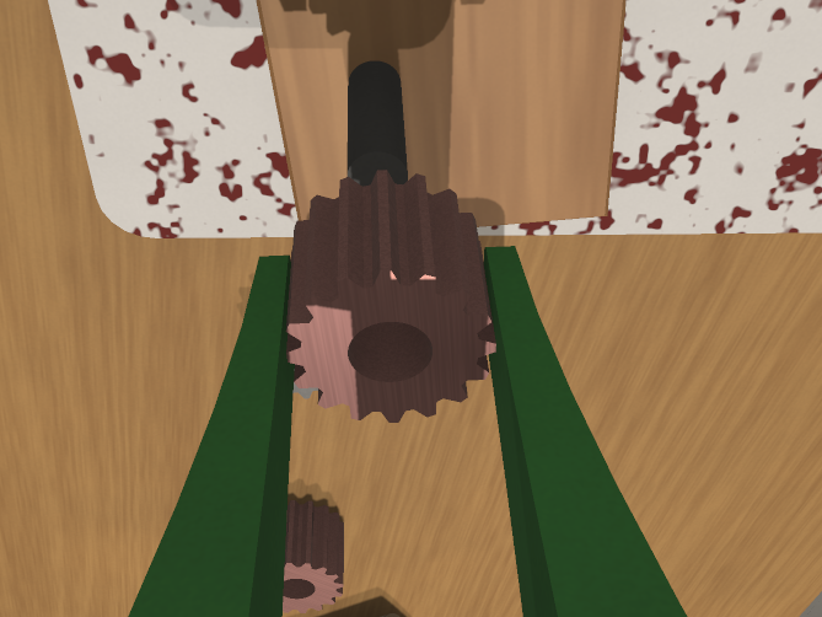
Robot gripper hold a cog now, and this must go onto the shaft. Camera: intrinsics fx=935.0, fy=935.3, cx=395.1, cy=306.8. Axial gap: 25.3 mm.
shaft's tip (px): (377, 177)
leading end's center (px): (386, 249)
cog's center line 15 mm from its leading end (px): (389, 323)
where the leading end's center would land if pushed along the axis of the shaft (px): (382, 149)
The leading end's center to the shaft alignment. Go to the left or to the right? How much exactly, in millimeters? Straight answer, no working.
1 mm left
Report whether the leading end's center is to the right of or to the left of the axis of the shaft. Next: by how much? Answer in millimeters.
1 mm right
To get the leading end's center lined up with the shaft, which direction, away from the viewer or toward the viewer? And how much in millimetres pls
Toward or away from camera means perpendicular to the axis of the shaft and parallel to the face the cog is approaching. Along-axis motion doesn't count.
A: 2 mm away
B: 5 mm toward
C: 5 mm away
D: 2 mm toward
C
